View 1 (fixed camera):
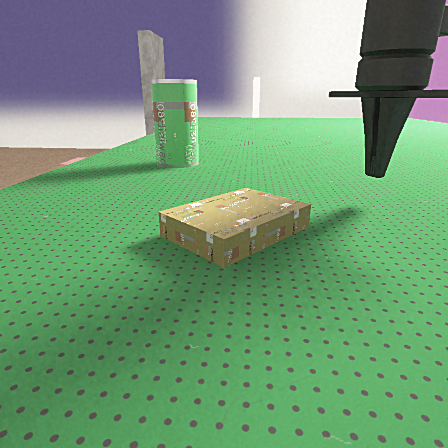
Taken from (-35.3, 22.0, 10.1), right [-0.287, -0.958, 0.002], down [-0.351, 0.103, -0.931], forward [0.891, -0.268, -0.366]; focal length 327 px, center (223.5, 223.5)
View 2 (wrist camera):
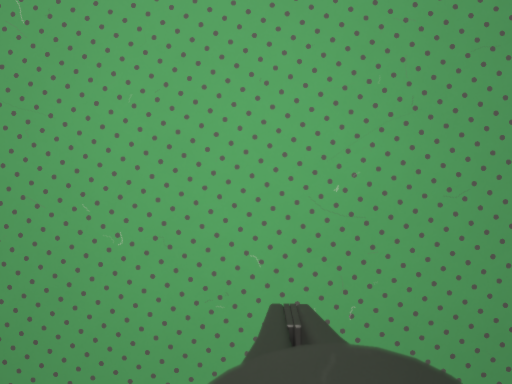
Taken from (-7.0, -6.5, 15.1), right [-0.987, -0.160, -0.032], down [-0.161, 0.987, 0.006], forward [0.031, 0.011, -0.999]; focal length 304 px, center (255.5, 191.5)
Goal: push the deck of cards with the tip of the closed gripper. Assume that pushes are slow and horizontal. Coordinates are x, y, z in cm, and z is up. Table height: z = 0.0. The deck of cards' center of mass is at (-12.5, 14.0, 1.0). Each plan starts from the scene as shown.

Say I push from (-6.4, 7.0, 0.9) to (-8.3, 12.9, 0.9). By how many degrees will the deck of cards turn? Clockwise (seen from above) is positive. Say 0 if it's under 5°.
-16

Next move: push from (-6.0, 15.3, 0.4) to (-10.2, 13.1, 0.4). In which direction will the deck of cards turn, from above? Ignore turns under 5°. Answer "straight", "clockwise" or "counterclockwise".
clockwise

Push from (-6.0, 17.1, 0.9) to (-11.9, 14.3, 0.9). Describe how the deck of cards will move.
It slides along with almost no turn.

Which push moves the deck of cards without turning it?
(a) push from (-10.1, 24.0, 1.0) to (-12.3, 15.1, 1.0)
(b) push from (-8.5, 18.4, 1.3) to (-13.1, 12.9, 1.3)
(b)

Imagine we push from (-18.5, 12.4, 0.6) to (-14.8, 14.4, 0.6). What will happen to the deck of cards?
It slides, and turns clockwise by about 15° (seen from above).

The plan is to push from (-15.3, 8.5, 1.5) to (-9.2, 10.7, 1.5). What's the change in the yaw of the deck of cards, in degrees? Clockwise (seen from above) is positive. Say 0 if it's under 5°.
-42

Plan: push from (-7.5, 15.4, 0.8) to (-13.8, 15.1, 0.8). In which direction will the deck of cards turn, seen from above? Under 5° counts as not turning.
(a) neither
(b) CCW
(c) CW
b

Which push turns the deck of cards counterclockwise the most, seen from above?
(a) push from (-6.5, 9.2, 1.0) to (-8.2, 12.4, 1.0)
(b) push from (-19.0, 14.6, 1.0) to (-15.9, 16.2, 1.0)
(a)

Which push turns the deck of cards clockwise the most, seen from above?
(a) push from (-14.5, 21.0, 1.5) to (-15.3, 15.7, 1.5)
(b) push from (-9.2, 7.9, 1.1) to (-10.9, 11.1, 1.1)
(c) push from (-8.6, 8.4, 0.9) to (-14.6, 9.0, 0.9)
(c)
